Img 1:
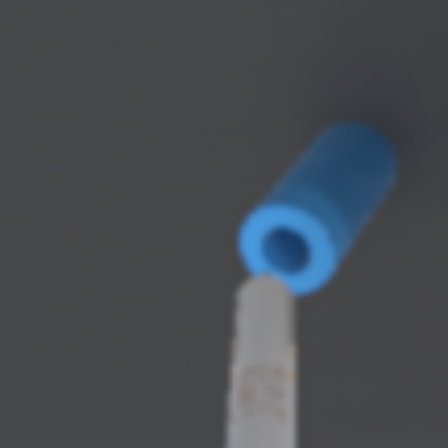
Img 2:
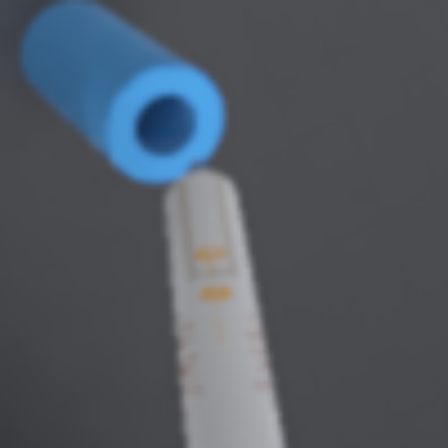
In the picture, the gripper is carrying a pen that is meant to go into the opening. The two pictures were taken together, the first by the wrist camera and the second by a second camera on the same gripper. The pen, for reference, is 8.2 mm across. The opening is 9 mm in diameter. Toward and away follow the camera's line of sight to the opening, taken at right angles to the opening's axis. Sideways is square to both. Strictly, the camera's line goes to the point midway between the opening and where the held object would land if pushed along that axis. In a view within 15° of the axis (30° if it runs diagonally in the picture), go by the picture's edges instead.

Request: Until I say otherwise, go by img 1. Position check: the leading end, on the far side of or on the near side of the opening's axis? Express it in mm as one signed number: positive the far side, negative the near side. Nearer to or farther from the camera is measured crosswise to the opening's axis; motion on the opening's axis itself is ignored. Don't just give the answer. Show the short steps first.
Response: Img 1: leading end at x=266, y=273, opening at x=286, y=250
Img 2: leading end at x=195, y=161, opening at x=166, y=125
Let g be the gap along the axis, d the offset away from img 1's camera, and s the offset to the right in img 1
s ≈ -0.3 mm
In img 1 it looks 4.8 mm out along the axis: 0.56 g + 0.83 d = 4.8
In img 2 it looks 1.4 mm across the axis (down is positive): -0.98 d + 0.22 s = 1.4
Solving: g = 10.8 mm, d = -1.5 mm
Final answer: -1.5
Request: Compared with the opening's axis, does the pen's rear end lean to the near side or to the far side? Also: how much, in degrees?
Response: near side, 16°
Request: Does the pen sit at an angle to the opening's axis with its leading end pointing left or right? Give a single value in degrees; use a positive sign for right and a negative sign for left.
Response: -13
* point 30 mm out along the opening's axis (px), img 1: x=217, y=340
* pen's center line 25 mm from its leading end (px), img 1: x=264, y=341
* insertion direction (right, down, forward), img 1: [0.40, -0.58, 0.71]
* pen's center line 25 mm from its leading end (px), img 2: x=209, y=264
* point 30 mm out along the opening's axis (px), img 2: x=267, y=202
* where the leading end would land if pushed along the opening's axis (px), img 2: x=162, y=136
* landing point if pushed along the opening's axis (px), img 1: x=289, y=243
